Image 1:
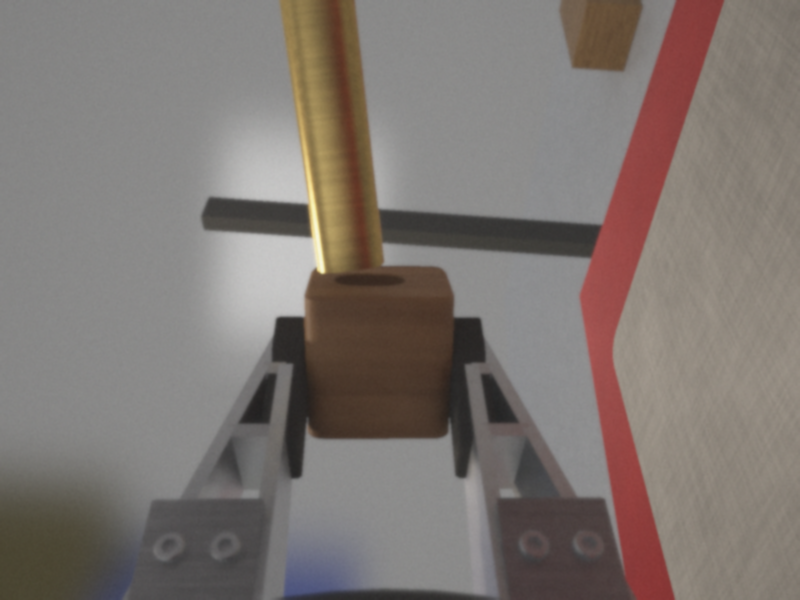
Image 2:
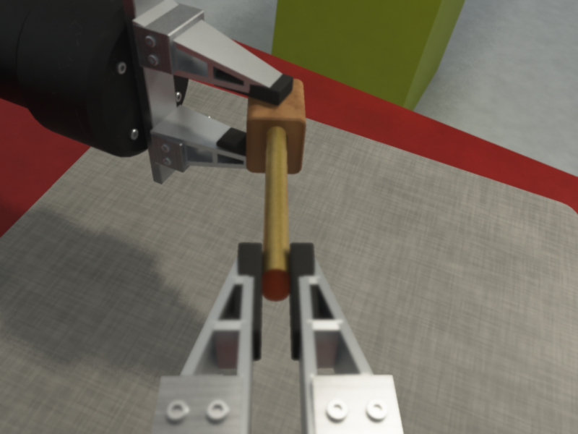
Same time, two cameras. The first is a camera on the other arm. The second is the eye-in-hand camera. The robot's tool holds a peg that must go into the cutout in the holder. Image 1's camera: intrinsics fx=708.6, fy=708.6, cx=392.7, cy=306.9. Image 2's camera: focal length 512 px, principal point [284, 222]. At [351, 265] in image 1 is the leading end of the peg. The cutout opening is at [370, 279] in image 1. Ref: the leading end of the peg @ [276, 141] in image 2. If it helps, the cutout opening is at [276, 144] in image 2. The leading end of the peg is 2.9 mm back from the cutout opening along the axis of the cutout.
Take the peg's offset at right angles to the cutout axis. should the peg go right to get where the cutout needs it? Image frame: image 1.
yes
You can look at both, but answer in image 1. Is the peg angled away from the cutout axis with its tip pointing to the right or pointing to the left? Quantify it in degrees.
7 deg right
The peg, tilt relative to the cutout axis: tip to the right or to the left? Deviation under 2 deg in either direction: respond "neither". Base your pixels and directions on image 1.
Right
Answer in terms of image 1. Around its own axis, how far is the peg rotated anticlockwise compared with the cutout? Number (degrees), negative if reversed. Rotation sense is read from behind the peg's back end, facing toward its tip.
2
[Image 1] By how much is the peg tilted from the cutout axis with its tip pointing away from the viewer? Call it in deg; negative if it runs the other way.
0
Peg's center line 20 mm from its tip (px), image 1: [338, 165]
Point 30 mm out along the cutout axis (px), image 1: [370, 126]
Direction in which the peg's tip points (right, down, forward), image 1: [0.10, 0.94, 0.33]
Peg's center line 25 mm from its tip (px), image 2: [276, 177]
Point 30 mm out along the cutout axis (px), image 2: [276, 195]
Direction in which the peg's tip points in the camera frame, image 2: [-0.01, -0.64, 0.77]
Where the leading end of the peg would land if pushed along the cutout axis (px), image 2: [276, 136]
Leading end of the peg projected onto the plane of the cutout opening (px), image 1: [351, 279]
